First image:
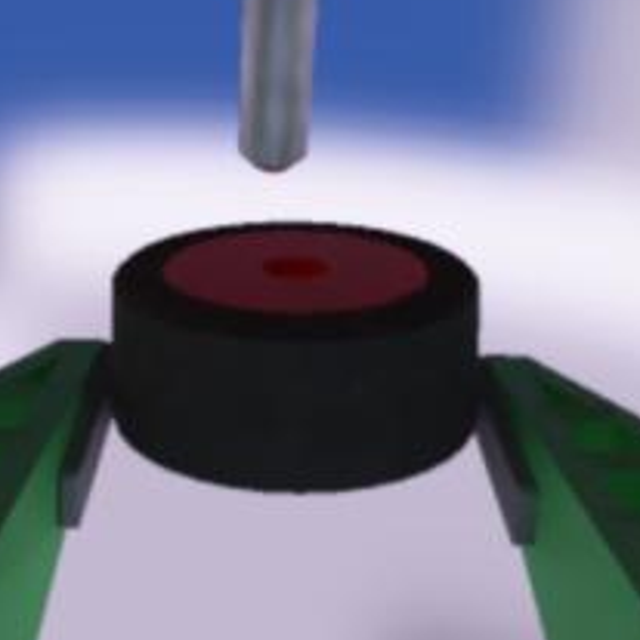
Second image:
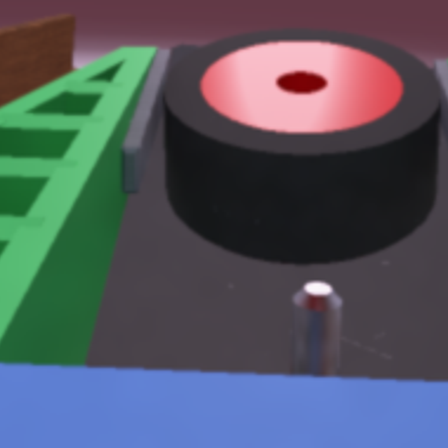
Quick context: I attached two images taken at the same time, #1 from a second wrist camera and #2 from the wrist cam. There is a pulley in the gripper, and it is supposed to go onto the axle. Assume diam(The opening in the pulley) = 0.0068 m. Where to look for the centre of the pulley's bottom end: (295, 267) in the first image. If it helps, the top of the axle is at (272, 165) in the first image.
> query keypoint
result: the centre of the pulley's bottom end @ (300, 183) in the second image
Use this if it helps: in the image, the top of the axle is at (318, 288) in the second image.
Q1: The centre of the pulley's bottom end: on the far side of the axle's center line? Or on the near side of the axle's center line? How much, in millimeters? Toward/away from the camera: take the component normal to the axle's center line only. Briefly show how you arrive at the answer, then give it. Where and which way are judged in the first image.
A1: The first image: leading end at (295, 267), axle at (272, 165)
The second image: leading end at (300, 183), axle at (318, 288)
Let g be the gap along the axis, d the offset away from the first image's camera, and s the offset to the right in the first image
s ≈ 2.8 mm
In the first image it looks 9.9 mm out along the axis: 0.88 g - 0.47 d + 0.01 s = 9.9
In the second image it looks 12.6 mm out along the axis: 0.93 g + 0.37 d - 0.03 s = 12.6
Solving: g = 12.6 mm, d = 2.6 mm
So: 2.6 mm to the far side
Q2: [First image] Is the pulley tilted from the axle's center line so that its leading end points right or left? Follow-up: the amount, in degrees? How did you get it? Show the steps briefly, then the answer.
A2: Leading end at (295, 267)
10 mm back along its center line: (294, 363)
If it were straight, that would be at (290, 350)
The difference has a component of 5.1 px right
At about 9.96 px/mm, that's 5.1 / 9.96 = 0.5 mm
Its tail end leans asin(0.5 / 10) = 3° that way, so its leading end points left
So: 3° left
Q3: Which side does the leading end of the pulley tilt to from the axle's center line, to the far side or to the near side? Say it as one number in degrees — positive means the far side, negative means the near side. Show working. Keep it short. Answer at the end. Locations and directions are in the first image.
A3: Leading end at (295, 267)
10 mm back along its center line: (294, 363)
If it were straight, that would be at (290, 350)
The difference has a component of 15.3 px to the near side
At about 6.03 px/mm, that's 15.3 / 6.03 = 2.5 mm
Its tail end leans asin(2.5 / 10) = 14° that way, so its leading end points to the far side
So: 14
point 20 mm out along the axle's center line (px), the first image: (262, 343)
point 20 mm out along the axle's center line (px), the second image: (325, 133)
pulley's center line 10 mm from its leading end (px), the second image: (301, 114)
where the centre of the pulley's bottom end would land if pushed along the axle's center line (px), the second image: (296, 279)
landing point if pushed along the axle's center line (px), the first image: (302, 153)
